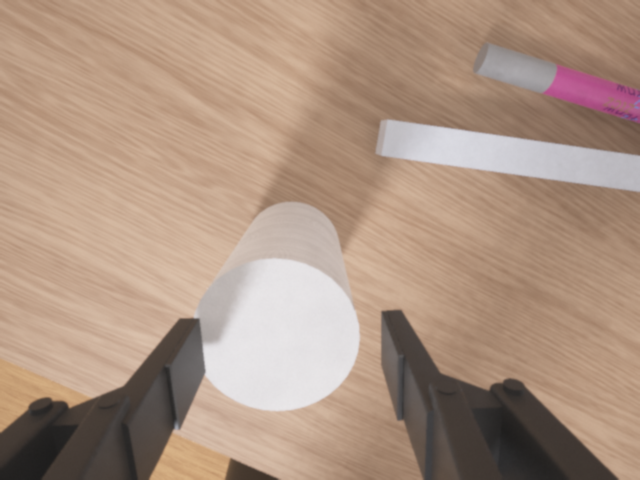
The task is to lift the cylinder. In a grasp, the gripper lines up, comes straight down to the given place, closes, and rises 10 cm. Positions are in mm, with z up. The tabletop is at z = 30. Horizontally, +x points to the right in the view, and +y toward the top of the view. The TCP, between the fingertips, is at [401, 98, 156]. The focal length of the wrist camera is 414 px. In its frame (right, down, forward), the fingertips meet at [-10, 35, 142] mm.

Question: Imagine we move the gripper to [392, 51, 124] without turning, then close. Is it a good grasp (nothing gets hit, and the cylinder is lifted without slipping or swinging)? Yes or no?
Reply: No

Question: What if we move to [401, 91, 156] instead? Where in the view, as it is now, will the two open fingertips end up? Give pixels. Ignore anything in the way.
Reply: [204, 363] and [380, 356]

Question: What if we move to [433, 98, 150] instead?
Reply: [297, 336] and [467, 329]
